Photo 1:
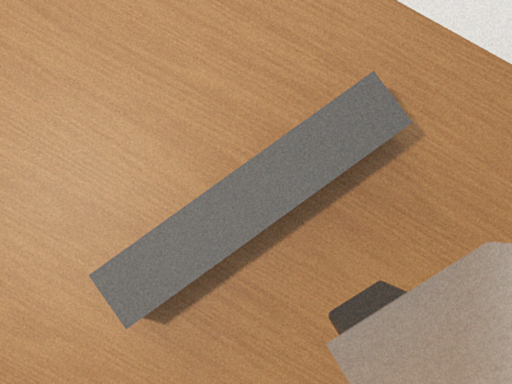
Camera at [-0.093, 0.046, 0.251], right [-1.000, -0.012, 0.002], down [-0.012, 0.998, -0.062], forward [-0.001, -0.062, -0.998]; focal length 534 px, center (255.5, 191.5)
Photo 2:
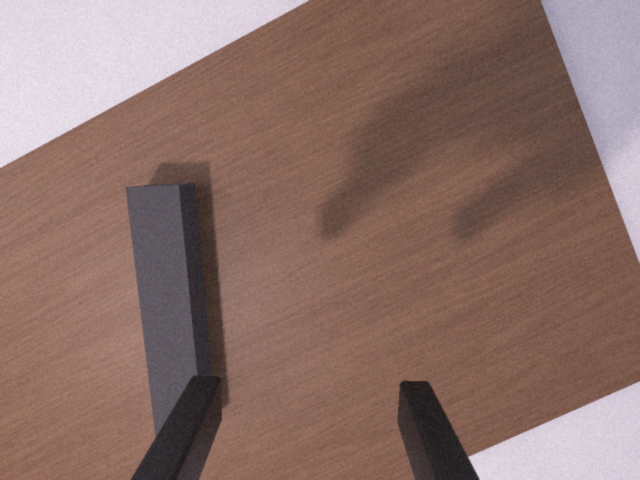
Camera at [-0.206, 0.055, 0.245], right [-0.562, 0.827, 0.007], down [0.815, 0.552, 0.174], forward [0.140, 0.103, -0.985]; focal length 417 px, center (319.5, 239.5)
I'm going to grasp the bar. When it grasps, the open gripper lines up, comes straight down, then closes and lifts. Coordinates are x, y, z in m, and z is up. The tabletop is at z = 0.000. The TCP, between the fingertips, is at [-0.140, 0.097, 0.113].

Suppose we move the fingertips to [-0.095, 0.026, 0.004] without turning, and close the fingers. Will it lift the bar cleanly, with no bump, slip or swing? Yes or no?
Yes

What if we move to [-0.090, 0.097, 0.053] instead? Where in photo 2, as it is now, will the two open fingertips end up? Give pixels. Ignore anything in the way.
[196, 407] and [316, 410]

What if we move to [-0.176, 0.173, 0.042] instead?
[415, 343] and [531, 346]
